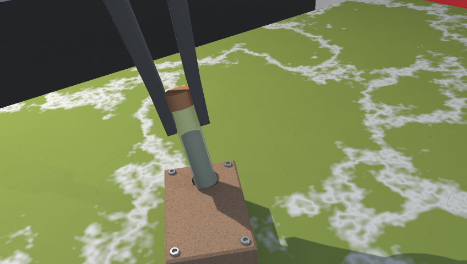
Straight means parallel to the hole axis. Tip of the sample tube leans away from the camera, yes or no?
No
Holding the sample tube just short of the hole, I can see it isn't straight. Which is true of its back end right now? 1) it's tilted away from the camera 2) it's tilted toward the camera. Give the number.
1
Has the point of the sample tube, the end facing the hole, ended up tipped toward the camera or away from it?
Toward the camera
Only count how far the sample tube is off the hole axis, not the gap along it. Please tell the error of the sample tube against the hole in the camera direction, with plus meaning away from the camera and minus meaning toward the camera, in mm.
-6.7 mm
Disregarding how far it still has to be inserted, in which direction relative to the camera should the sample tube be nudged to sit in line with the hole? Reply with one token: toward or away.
away
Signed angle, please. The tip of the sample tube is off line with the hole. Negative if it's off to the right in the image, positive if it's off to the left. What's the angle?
-9°
